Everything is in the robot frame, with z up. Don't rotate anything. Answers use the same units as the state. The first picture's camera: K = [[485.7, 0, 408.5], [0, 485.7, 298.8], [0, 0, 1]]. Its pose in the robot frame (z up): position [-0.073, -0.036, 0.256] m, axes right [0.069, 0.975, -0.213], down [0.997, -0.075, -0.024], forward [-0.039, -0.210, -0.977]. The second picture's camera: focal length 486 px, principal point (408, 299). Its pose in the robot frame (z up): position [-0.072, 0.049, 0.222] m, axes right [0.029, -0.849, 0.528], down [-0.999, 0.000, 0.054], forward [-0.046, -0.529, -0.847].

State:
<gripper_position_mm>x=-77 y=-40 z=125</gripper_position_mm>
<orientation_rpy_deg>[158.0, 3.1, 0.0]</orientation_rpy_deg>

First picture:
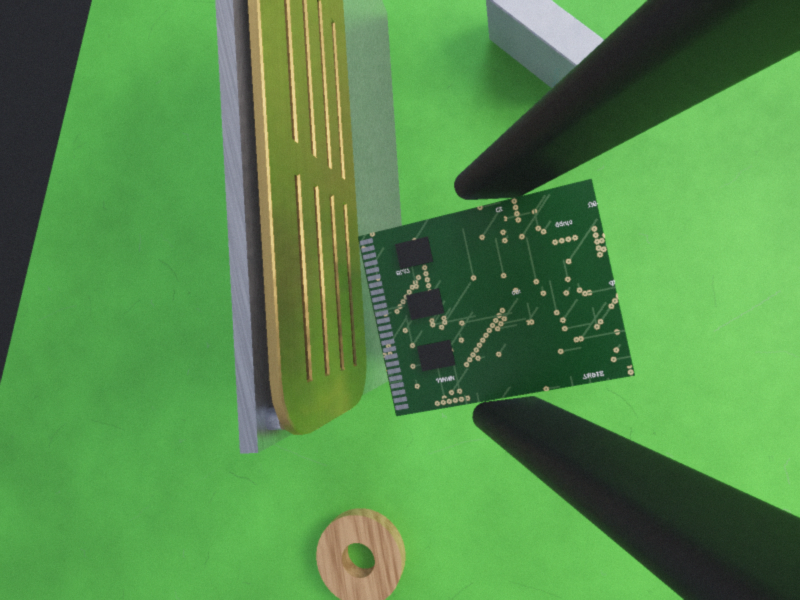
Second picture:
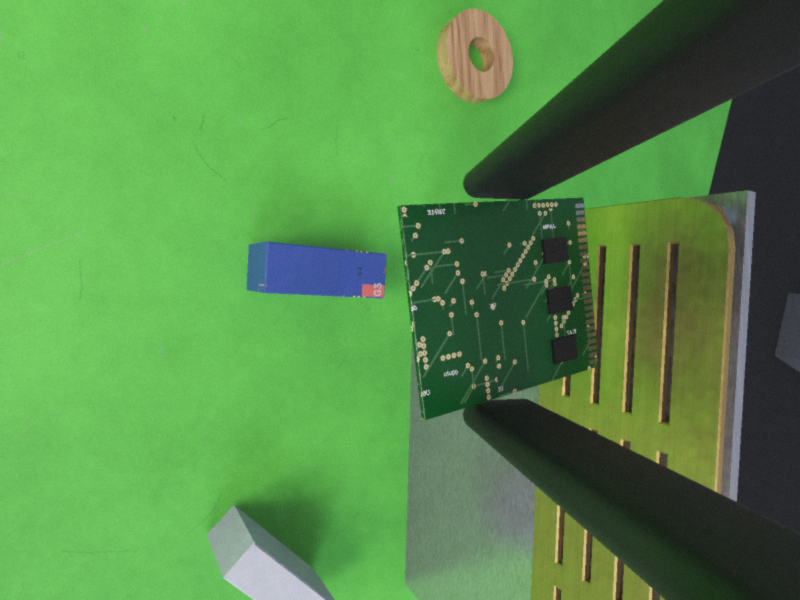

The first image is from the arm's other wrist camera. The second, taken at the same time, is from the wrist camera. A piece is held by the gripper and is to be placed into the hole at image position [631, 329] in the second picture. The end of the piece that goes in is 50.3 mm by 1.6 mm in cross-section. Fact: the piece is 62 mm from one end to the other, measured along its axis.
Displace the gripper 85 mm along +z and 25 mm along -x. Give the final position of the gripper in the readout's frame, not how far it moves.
x=-102 y=-40 z=210
